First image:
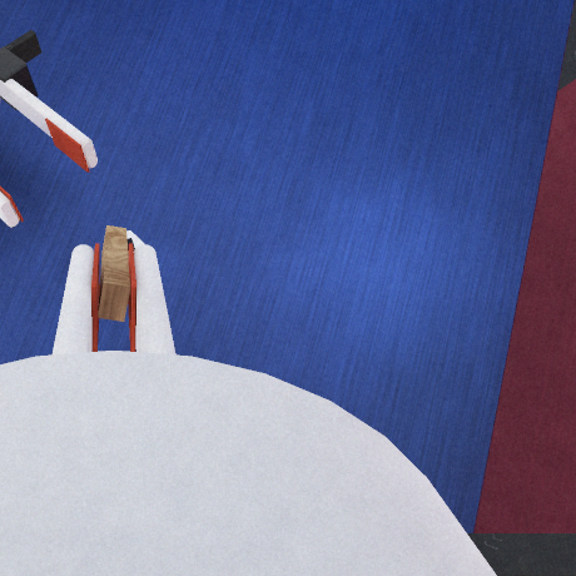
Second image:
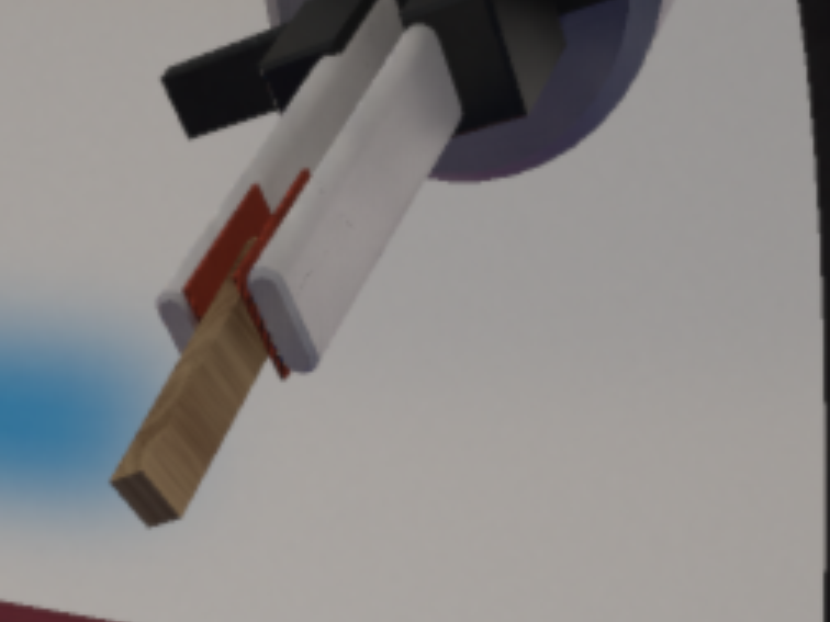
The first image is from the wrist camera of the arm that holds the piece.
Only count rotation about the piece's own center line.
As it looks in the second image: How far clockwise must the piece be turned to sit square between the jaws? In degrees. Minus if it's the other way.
+9
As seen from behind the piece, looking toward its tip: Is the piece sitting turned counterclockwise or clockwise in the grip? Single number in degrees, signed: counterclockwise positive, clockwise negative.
-9
